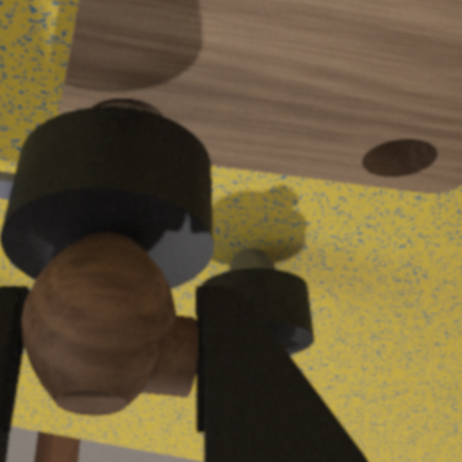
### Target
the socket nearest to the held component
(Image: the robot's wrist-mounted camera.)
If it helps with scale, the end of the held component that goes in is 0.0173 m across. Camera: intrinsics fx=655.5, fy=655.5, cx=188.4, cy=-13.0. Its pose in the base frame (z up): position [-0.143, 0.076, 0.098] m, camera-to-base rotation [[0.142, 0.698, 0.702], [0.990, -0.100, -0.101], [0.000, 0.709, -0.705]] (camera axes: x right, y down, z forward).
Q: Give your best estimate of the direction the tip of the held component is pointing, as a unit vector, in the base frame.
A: [0.09, -0.01, -1.00]

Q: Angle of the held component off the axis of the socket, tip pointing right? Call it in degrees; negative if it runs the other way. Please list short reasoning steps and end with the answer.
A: Tip at [121, 120]
50 mm back along its center line: [93, 382]
If it were straight, that would be at [97, 391]
The difference has a component of 5.0 px left
At about 6.49 px/mm, that's 5.0 / 6.49 = 0.8 mm
Its back end leans asin(0.8 / 50) = 1° that way, so its tip points right
Final answer: 1

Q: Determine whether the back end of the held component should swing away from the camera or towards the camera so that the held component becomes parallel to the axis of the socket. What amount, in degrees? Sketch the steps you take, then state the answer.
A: If it were straight, the held component would be seen about 57° from end-on
It's seen about 52° from end-on
Its back end leans 57 - 52 = 5° towards the camera, so its tip points away from the camera
Final answer: 5° away

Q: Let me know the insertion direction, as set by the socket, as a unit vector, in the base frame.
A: [0.00, 0.00, -1.00]

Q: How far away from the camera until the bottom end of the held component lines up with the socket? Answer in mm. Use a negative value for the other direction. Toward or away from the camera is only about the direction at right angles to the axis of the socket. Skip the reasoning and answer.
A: 11.1

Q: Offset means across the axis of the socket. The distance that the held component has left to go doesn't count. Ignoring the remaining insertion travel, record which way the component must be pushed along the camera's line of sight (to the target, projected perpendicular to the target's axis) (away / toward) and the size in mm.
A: Away, 11.1 mm

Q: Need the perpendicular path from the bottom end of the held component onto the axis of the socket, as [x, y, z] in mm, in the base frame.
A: [11.0, -2.0, 0.0]

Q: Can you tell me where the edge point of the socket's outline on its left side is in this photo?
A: [85, 118]

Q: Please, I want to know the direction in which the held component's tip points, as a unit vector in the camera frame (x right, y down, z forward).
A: [0.00, -0.64, 0.77]

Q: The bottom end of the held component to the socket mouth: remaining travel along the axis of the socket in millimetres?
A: 7.2 mm

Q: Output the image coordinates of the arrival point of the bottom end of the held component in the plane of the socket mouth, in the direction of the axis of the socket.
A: [123, 92]

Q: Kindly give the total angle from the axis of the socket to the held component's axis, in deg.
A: 5
